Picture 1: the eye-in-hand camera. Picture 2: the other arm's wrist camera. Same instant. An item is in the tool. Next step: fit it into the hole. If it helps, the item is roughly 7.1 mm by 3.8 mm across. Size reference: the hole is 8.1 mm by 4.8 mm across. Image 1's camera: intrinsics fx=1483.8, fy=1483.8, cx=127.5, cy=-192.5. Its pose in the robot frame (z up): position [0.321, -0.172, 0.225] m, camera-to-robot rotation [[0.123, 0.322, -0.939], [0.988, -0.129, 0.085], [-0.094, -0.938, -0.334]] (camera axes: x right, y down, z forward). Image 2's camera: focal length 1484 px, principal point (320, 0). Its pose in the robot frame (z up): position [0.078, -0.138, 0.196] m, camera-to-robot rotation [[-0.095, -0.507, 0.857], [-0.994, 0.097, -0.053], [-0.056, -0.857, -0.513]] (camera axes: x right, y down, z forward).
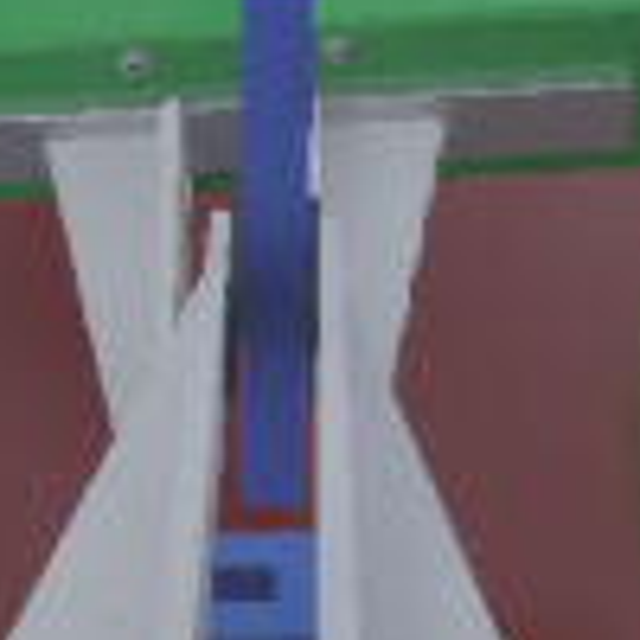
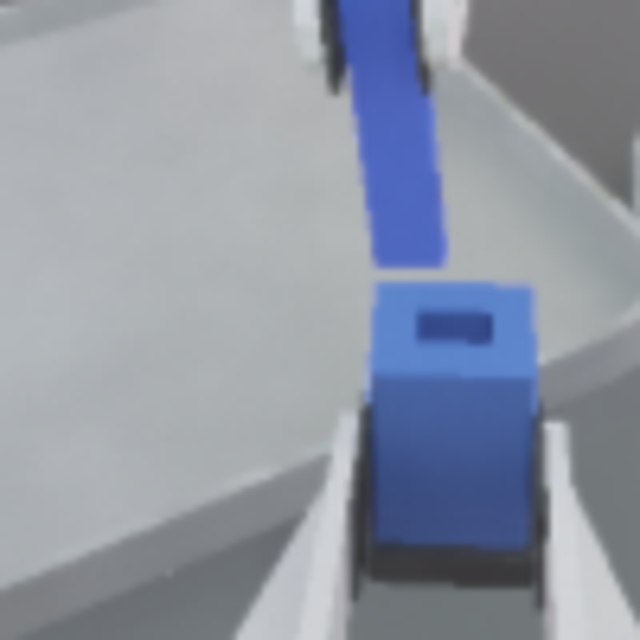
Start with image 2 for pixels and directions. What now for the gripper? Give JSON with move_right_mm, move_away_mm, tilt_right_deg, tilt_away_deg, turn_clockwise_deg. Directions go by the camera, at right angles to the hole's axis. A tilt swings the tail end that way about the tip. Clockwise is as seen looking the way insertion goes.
{"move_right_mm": 4.4, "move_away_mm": 1.9, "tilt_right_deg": 5, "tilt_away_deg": -2, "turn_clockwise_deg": -4}
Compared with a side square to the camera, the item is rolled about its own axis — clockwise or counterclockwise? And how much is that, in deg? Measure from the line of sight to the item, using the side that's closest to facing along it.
Hard to tell from this view: somewhere between 27° clockwise and 5° counterclockwise. I'd look again from closer, or from another side.
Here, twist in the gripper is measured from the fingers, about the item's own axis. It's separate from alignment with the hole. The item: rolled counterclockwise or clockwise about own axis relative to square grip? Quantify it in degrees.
Hard to tell from this view: probably between 13° clockwise and 16° counterclockwise. I'd look again from closer, or from another side.
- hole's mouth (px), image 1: (241, 583)
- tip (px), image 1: (271, 491)
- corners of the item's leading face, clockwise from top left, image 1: (240, 475), (303, 480), (303, 507), (238, 502)
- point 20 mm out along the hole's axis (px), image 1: (225, 443)
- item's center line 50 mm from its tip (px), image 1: (276, 108)
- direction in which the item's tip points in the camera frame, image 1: [0.03, 0.93, 0.37]
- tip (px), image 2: (411, 257)
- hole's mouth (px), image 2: (453, 327)
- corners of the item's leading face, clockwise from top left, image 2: (378, 245), (447, 245), (444, 269), (373, 269)
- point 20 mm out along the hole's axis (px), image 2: (455, 176)
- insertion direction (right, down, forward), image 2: [0.03, 0.85, 0.52]
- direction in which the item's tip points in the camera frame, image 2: [0.12, 0.87, 0.48]
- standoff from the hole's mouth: 11.1 mm
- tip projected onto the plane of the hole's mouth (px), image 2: (411, 338)
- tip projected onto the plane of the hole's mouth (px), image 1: (279, 568)
